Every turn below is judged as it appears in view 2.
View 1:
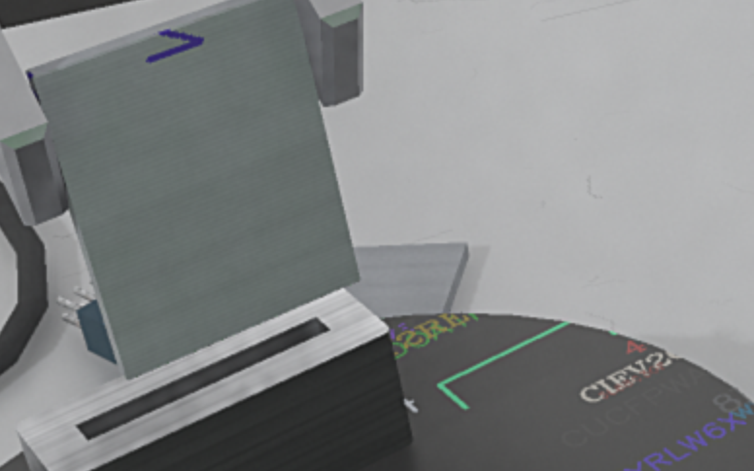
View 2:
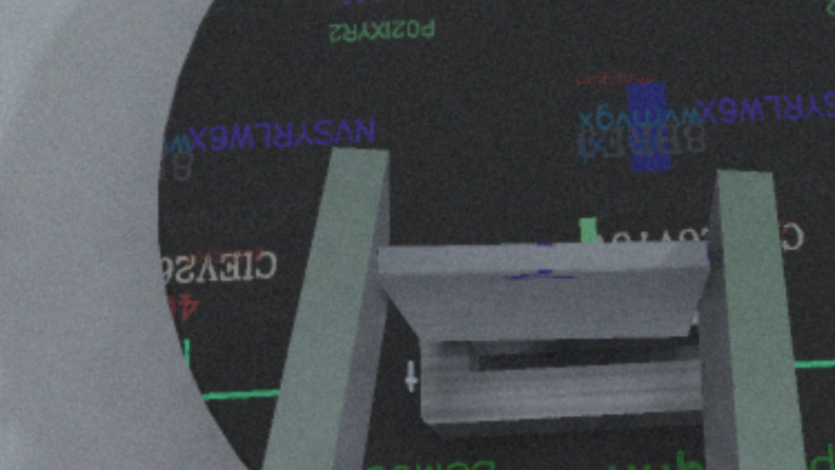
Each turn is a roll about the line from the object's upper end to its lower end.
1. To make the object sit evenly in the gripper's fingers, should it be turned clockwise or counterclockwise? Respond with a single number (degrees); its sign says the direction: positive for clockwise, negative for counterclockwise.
4
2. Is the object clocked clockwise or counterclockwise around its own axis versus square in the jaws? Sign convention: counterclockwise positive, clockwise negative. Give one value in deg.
4
